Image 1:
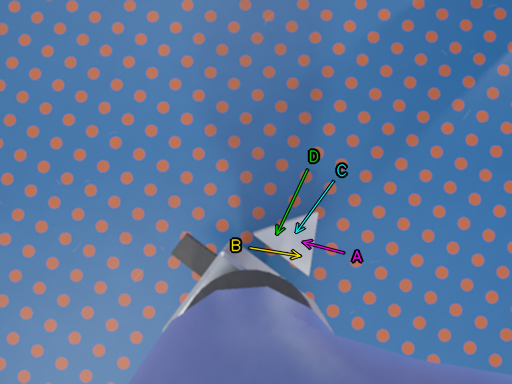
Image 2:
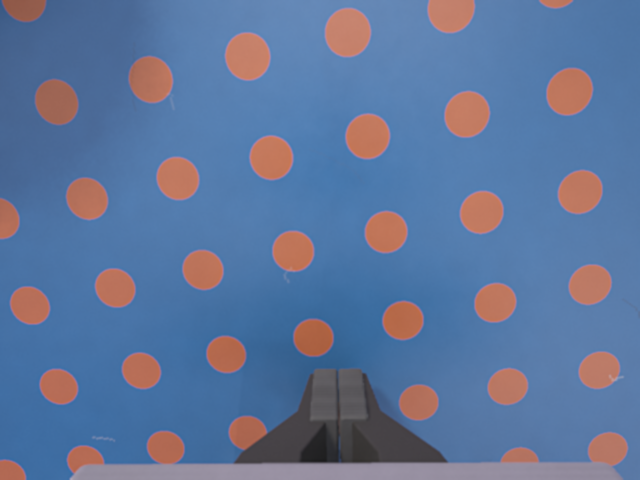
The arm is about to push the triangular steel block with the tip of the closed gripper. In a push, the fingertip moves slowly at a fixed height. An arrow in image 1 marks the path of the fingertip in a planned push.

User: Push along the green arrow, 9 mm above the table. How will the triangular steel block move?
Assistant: It slides, and turns counterclockwise by about 25° (seen from above).

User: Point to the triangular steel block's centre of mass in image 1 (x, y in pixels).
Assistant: (291, 239)
